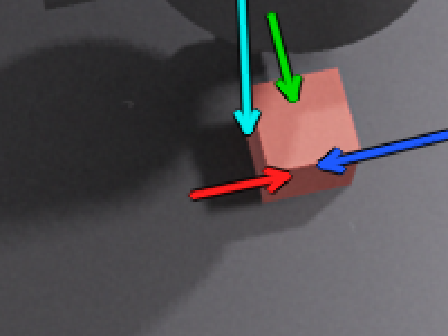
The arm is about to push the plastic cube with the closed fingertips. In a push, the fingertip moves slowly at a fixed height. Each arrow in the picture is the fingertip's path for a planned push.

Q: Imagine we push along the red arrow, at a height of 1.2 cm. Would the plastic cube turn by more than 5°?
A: Yes
